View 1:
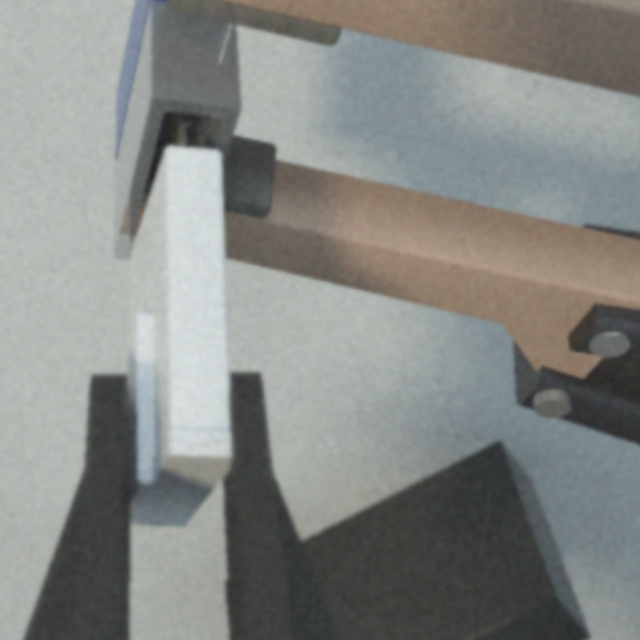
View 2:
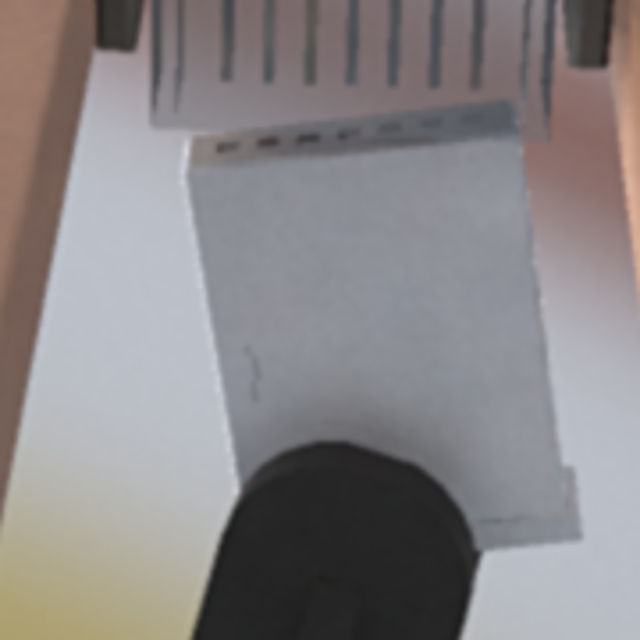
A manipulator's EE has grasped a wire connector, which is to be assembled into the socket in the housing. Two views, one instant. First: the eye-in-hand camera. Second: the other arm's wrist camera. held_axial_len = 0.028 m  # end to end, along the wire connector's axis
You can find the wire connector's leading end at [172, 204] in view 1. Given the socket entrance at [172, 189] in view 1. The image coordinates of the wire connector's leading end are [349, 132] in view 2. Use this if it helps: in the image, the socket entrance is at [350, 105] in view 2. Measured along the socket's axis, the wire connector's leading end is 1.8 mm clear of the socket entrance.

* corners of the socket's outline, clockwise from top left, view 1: [164, 110], [223, 117], [179, 257], [128, 251]
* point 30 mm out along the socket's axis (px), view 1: [177, 470]
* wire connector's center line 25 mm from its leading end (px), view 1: [177, 455]
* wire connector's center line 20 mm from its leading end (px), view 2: [392, 419]
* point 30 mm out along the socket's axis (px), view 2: [336, 524]
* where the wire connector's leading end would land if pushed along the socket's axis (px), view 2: [350, 105]
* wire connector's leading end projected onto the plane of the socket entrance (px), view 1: [172, 189]

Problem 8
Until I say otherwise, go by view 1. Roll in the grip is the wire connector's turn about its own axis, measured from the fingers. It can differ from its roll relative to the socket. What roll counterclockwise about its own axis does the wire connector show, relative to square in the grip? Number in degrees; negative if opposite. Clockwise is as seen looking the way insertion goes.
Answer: -11

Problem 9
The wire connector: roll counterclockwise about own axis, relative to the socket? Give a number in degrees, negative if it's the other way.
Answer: 0

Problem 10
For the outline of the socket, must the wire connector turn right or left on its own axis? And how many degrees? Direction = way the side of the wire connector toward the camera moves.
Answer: 0 deg

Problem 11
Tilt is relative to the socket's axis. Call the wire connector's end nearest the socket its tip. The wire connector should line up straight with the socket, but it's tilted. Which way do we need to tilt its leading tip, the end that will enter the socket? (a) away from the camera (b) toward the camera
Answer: a

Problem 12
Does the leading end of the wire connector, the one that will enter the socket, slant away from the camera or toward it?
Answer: toward

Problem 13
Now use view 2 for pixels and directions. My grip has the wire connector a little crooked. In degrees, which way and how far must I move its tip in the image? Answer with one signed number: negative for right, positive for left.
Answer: -10°

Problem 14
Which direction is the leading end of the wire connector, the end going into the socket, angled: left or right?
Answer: left
